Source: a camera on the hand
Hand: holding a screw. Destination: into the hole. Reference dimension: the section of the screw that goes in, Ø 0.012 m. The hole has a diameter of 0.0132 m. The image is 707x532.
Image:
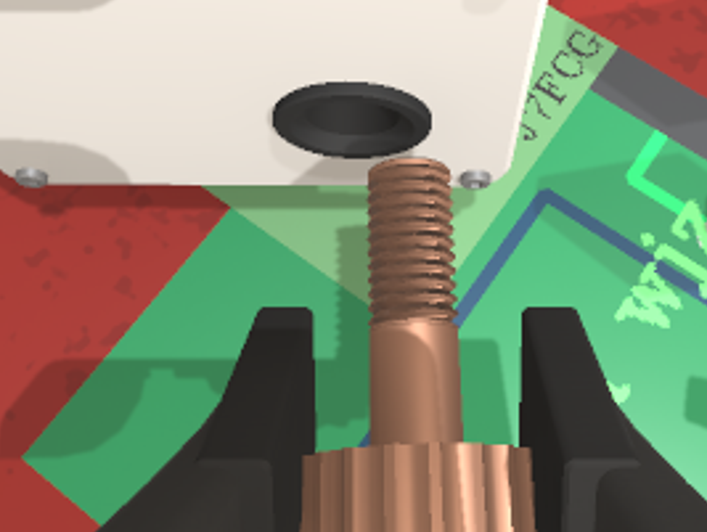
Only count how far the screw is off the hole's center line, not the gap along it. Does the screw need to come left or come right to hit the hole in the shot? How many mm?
Left, 8.0 mm
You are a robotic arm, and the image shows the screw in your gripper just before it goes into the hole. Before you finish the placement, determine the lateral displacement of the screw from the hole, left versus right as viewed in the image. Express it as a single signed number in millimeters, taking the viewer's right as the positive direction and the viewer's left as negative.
+8.0 mm
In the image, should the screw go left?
Yes
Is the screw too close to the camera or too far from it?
Too far
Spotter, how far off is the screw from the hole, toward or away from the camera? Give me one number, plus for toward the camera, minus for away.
-3.3 mm
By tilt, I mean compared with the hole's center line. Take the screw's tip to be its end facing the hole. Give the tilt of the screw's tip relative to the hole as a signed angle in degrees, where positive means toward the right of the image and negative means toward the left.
-2°
